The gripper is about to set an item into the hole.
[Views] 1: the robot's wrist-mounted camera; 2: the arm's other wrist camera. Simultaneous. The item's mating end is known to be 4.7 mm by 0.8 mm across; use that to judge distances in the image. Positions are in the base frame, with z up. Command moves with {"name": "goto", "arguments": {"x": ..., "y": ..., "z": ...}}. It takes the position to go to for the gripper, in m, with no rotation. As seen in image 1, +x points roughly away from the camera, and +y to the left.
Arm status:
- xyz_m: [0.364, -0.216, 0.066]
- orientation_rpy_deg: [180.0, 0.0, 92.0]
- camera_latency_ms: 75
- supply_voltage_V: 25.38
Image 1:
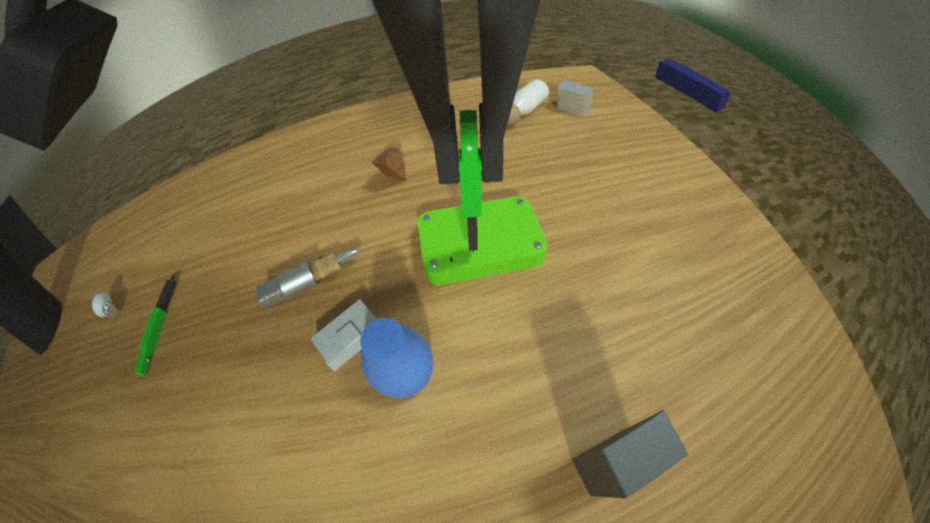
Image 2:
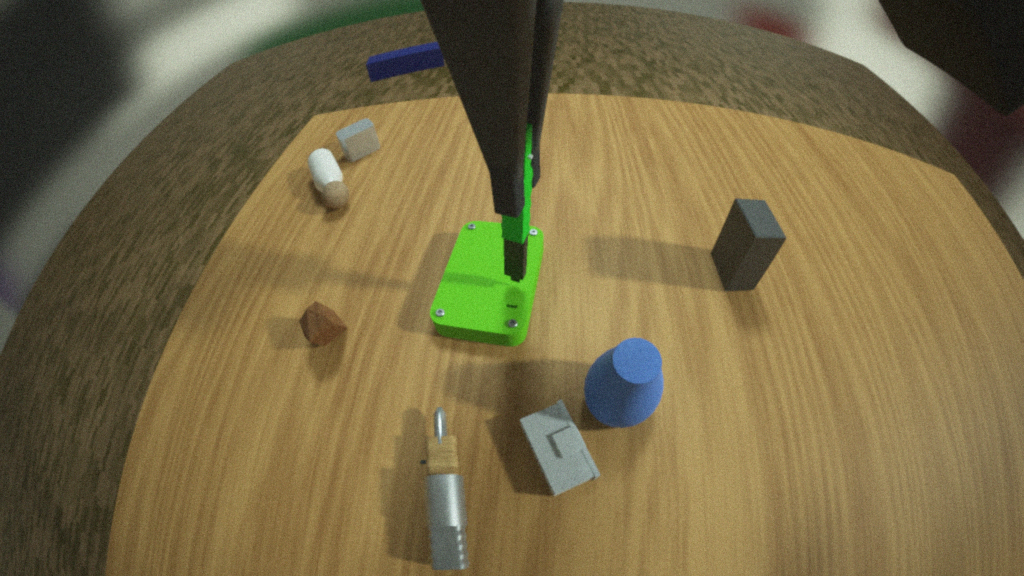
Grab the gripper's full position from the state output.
[0.364, -0.216, 0.066]
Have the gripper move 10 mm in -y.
{"name": "goto", "arguments": {"x": 0.364, "y": -0.226, "z": 0.066}}
